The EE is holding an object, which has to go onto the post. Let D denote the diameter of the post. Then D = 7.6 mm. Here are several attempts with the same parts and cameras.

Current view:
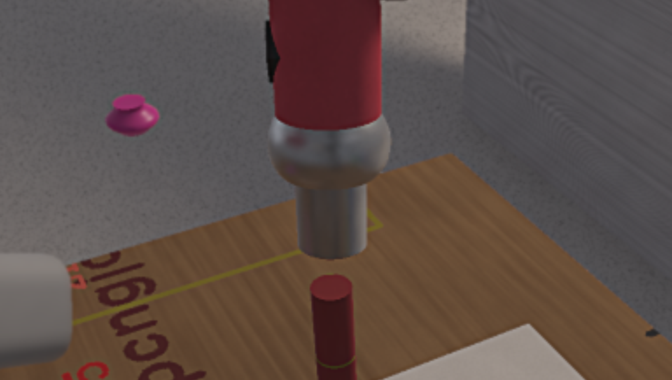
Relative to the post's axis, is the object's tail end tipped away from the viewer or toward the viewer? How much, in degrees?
Away, 10°
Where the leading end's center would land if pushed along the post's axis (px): (335, 294)

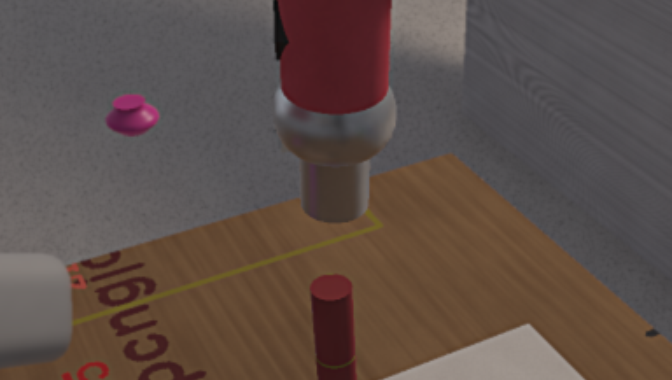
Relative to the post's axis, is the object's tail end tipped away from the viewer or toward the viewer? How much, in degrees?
Toward, 4°
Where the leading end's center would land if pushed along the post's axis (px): (338, 269)

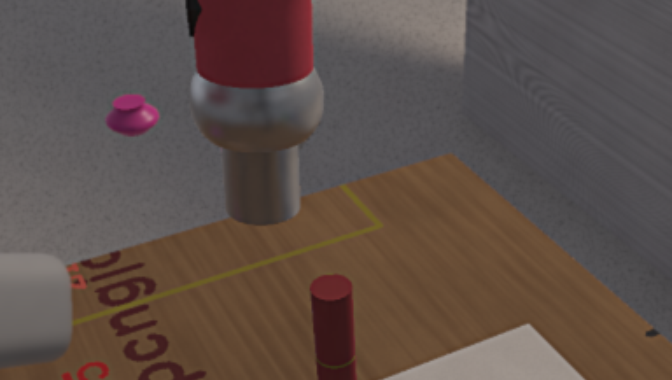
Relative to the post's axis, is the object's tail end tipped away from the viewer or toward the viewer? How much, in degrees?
Away, 5°
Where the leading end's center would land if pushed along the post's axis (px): (275, 313)
